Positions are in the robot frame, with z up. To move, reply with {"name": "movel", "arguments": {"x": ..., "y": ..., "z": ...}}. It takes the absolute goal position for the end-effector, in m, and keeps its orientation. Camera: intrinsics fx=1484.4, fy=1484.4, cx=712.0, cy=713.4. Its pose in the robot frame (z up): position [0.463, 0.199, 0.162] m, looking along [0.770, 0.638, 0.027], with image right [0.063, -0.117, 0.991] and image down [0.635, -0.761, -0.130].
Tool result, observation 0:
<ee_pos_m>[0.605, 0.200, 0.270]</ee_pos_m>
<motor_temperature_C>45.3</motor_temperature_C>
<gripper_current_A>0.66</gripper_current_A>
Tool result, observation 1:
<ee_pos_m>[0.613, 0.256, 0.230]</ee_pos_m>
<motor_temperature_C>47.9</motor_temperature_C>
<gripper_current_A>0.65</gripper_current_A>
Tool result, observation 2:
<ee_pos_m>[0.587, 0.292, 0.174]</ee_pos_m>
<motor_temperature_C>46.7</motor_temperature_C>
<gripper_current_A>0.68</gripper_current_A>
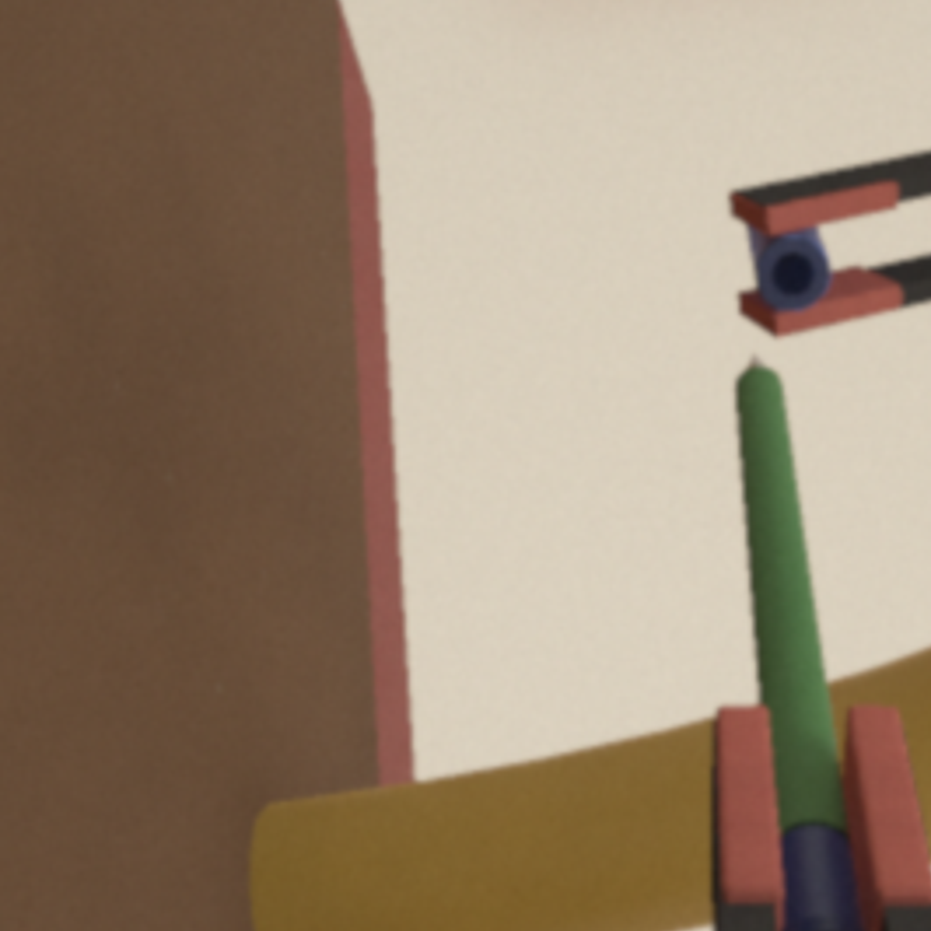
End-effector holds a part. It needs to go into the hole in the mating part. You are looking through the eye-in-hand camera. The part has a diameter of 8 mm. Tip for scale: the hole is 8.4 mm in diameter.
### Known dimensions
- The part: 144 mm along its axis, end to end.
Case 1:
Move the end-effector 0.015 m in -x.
{"name": "movel", "arguments": {"x": 0.572, "y": 0.292, "z": 0.174}}
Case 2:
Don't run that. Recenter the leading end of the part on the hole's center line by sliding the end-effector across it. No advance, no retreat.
{"name": "movel", "arguments": {"x": 0.585, "y": 0.292, "z": 0.183}}
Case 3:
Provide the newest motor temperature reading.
46.7 C
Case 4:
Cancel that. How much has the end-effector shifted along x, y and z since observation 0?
[-0.018, 0.092, -0.096]
